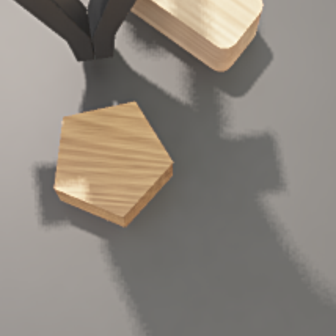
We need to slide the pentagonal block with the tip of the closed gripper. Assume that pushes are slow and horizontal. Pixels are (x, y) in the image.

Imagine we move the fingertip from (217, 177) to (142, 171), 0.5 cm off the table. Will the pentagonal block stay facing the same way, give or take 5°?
Yes
